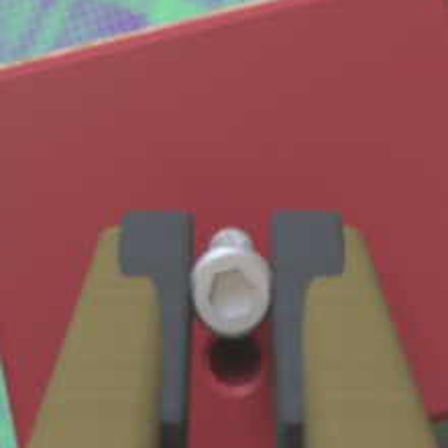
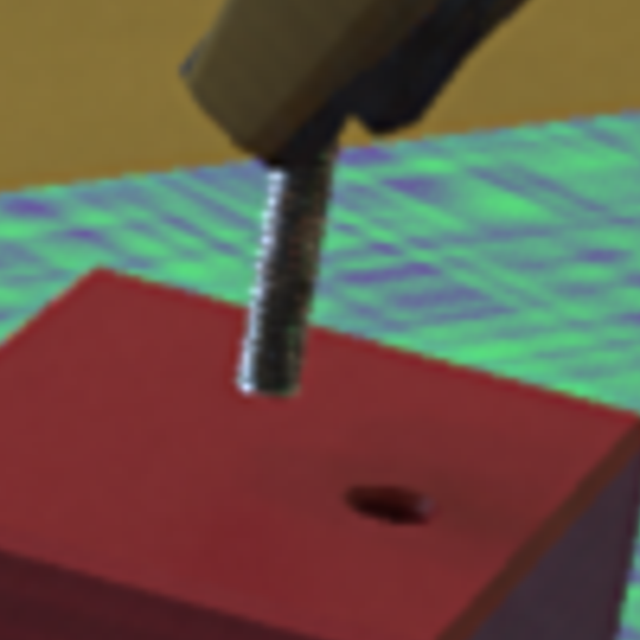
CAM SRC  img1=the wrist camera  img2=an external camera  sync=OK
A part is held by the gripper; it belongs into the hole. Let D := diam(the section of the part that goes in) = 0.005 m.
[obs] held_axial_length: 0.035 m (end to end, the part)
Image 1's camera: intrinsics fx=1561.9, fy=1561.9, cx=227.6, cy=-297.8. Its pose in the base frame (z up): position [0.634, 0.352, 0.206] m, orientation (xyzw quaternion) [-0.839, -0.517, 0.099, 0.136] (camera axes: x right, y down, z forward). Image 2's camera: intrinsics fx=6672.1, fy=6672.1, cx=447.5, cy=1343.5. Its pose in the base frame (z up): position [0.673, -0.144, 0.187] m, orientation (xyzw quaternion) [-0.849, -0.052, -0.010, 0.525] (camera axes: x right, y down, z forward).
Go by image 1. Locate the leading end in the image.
[230, 251]

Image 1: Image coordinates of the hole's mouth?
[235, 360]

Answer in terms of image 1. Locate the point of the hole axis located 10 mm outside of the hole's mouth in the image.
[235, 376]

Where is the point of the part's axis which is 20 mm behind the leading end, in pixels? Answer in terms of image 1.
[231, 272]

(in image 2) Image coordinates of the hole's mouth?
[392, 504]

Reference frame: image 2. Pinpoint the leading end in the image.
[267, 387]

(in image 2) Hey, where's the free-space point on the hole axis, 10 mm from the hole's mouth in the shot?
[413, 383]

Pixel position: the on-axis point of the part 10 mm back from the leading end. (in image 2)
[288, 265]

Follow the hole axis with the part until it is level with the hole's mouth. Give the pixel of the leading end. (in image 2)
[256, 455]

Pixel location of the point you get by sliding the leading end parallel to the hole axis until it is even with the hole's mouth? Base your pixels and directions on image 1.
[230, 246]

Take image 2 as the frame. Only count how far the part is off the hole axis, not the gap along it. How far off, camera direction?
5.4 mm too far from the camera.

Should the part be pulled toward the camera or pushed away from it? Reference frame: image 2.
pulled

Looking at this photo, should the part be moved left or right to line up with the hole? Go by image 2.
It should be moved right.

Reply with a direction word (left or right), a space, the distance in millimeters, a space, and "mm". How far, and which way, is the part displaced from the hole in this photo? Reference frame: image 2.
left 11.0 mm

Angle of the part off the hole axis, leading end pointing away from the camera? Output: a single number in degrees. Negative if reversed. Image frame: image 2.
0
